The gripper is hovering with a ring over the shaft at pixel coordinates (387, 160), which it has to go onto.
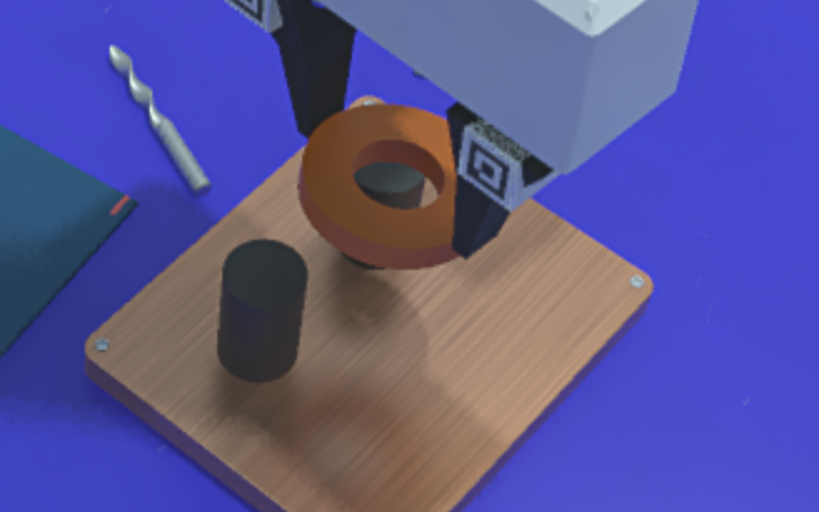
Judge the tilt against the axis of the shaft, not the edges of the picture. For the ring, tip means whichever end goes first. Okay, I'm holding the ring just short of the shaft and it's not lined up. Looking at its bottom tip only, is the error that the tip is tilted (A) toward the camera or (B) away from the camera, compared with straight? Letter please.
A
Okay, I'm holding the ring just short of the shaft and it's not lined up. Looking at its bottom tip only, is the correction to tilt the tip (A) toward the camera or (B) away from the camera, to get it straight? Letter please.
B
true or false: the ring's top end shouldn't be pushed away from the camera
true
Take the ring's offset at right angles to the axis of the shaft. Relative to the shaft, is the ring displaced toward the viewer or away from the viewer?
Toward the viewer
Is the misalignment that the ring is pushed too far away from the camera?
No
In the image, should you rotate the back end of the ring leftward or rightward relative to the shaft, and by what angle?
Leftward, 3°
